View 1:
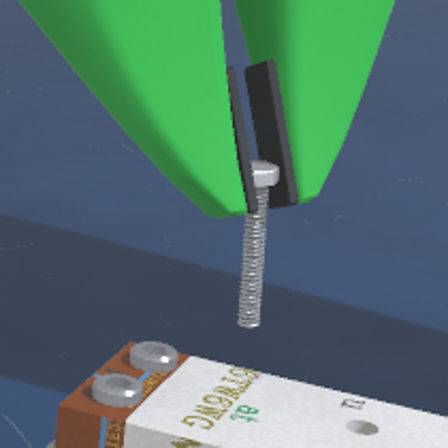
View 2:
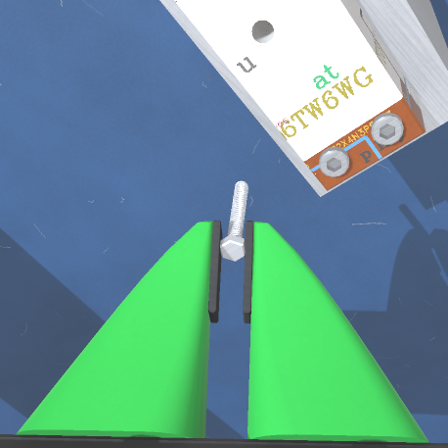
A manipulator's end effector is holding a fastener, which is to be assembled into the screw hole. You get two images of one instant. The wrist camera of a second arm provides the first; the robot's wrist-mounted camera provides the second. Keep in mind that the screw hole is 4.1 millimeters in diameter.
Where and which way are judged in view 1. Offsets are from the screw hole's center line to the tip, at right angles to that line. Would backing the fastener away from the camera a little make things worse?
Yes
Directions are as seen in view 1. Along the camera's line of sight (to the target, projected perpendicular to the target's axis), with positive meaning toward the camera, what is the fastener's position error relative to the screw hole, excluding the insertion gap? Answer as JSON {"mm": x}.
{"mm": -28.1}
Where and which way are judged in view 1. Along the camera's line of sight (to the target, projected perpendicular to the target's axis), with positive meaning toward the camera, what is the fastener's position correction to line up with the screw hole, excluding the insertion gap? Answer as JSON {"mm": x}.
{"mm": 28.1}
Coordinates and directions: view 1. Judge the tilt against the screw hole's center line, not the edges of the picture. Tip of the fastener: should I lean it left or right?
Left.
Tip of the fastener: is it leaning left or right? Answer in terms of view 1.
Right.
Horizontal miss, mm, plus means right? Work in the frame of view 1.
-16.2 mm
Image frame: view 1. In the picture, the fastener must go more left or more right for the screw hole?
More right
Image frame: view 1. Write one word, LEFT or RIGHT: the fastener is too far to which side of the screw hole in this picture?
LEFT
